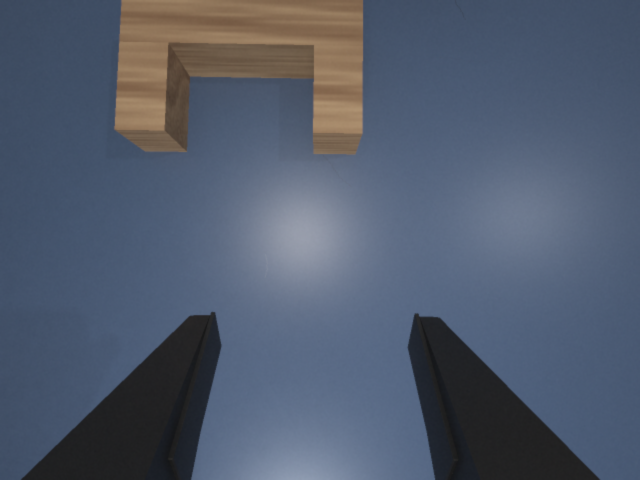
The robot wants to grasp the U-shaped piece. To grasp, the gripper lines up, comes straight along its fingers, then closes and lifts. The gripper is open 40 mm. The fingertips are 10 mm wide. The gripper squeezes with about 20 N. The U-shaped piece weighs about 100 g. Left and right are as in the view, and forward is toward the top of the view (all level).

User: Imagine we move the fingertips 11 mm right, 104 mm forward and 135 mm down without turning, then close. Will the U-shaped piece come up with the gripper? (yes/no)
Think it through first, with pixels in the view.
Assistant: Open fingertips: (299, 107) and (371, 108)
Their height above the table: 6 mm
Way in: clear.
The fingers overlap it by 38 mm from their tips.
Width at the pads: 23 mm
Once gripped, the pads press on it head-on.
Weight: about 100 g
Center of mass: (247, 66)
The pads can hold that.
Answer: yes
